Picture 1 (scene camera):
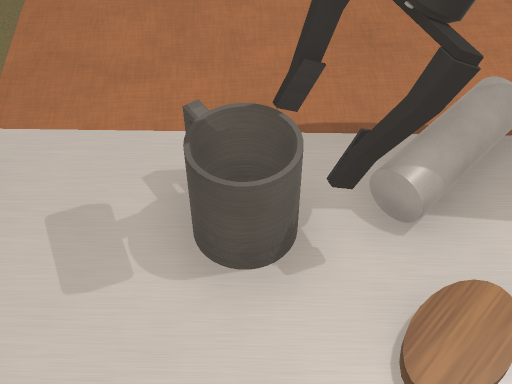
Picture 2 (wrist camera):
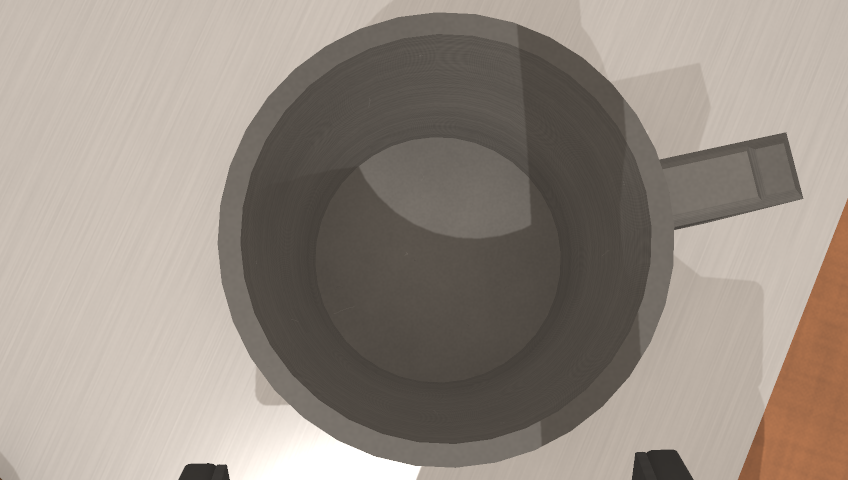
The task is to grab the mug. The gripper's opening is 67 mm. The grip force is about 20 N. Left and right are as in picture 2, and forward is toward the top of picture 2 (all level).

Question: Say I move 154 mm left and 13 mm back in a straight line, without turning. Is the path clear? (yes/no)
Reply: yes
